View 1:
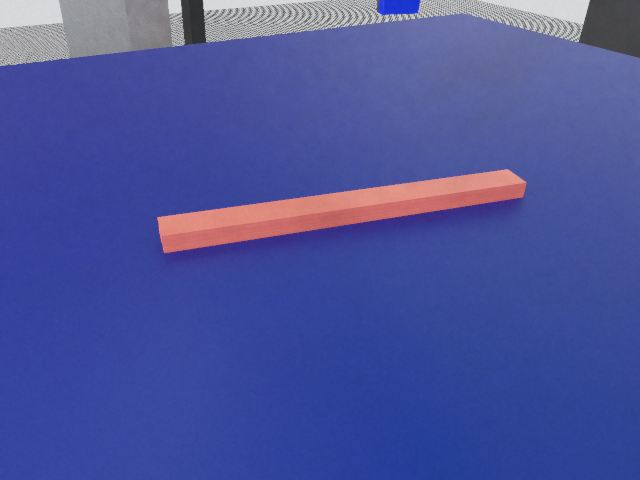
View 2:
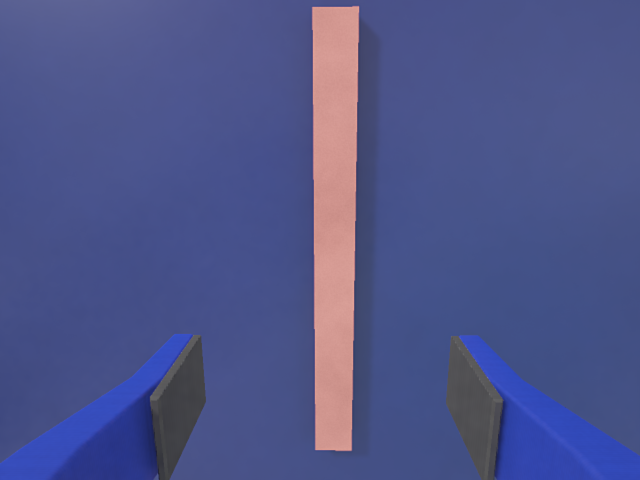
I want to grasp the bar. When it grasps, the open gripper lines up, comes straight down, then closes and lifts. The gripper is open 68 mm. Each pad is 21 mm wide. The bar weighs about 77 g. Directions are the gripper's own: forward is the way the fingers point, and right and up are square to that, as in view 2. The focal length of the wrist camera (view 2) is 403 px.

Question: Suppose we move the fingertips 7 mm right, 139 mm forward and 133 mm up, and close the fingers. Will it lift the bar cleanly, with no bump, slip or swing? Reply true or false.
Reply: true

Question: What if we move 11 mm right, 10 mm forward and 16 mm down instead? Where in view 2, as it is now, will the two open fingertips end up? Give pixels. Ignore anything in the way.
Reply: (252, 397) and (470, 398)

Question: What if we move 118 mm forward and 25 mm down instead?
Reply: (266, 297) and (384, 297)

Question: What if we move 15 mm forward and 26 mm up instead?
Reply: (213, 264) and (438, 264)

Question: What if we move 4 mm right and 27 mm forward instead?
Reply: (238, 326) and (435, 327)
